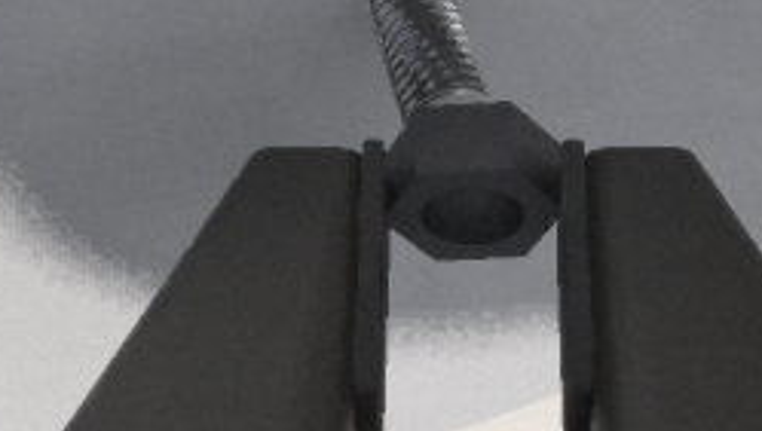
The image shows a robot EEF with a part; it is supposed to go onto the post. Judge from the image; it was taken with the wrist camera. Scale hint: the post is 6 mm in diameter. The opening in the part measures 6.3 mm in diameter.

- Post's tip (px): [449, 120]
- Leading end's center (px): [473, 146]
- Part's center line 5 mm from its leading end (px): [472, 215]
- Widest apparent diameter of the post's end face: 91 px
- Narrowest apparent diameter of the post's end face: 52 px
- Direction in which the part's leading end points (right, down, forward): [0.00, -0.75, 0.66]
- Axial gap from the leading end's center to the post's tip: 3.9 mm
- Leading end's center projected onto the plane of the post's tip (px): [456, 98]
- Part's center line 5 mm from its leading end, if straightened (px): [495, 212]

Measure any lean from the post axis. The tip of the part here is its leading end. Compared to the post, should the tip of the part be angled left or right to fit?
Left.

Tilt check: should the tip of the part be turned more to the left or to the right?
left

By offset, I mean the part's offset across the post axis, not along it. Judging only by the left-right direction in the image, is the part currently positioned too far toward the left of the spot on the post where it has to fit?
No

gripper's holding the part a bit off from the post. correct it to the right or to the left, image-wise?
to the left

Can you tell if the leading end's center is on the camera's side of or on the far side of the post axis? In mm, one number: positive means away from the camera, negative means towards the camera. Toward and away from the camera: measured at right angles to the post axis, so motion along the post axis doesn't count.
-2.1
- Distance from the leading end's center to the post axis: 2.3 mm
